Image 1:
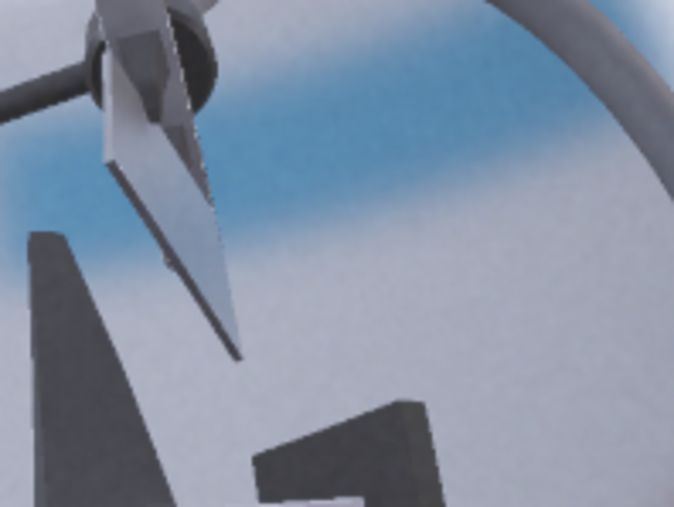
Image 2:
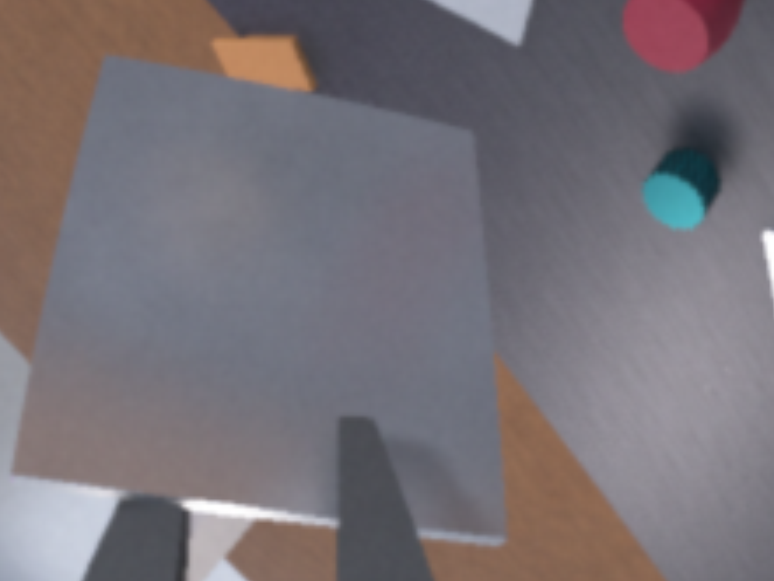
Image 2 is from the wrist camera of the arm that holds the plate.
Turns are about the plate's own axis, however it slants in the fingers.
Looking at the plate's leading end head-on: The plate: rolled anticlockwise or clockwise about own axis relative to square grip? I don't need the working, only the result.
anticlockwise
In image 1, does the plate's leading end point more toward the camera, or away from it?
toward
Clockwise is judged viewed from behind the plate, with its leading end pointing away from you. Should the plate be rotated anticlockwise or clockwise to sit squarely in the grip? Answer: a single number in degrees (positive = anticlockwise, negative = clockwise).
17
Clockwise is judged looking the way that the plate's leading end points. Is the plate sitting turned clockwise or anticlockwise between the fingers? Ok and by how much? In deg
17° clockwise
